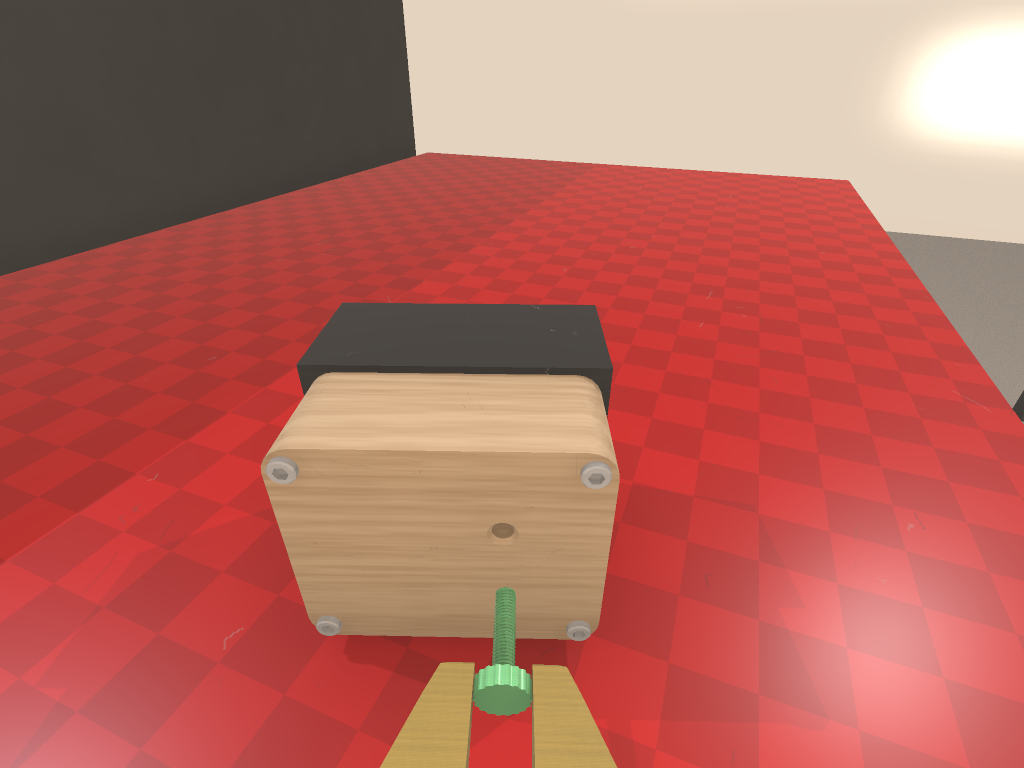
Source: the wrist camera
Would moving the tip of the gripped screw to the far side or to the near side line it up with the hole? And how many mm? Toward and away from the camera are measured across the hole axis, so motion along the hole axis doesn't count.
near side, 12.0 mm
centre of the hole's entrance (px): [502, 534]
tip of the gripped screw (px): [505, 593]
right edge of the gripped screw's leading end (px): [515, 593]
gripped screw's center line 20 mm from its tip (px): [503, 676]
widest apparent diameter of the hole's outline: 22 px
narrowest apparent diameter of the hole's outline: 15 px
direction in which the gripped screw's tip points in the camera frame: [0.02, -0.53, 0.85]
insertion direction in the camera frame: [0.02, -0.53, 0.85]
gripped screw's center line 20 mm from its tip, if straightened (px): [502, 676]
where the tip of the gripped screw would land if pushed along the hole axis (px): [506, 567]
